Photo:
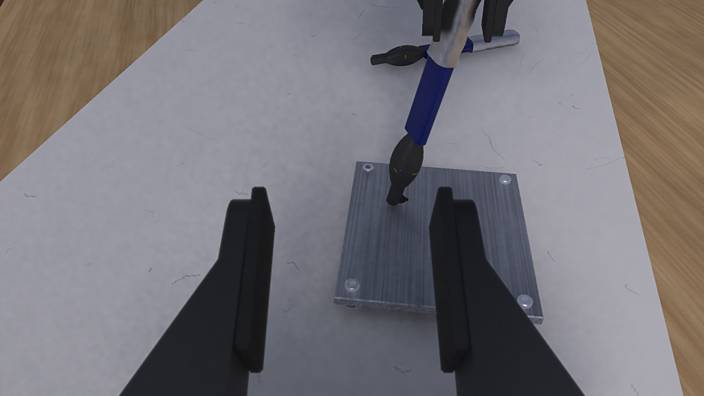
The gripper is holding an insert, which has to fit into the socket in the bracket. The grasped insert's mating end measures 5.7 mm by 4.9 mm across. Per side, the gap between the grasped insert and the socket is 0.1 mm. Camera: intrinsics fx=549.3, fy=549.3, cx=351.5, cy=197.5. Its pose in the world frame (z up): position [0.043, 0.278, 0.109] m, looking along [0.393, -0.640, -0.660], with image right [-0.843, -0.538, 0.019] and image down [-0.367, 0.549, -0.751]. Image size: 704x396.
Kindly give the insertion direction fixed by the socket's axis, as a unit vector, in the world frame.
[0.00, 0.00, -1.00]
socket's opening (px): (399,198)
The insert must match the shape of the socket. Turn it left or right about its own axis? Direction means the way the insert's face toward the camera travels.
left
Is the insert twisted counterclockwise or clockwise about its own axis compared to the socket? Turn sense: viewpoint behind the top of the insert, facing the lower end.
counterclockwise
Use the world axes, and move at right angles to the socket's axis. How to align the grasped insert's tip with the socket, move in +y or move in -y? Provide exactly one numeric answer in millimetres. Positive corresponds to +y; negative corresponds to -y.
-4.4
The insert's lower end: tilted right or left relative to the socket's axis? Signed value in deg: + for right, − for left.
-11
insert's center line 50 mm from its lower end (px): (430,92)
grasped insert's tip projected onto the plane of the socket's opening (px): (391,204)
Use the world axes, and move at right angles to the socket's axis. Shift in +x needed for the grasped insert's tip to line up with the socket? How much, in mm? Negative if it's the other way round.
-1.0
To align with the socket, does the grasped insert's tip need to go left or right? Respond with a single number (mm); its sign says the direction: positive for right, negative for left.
+2.7
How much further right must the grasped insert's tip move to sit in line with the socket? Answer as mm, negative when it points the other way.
+2.7
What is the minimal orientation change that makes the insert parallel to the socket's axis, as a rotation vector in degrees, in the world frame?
[-5, 9, 0]
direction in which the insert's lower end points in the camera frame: [-0.20, 0.72, 0.66]
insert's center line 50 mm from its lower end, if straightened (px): (402,88)
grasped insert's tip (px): (392,201)
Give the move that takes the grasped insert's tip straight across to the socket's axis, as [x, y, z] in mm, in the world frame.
[-1.0, -4.4, 0.0]
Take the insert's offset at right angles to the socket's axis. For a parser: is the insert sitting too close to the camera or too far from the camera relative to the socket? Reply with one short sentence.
It is too close to the camera.
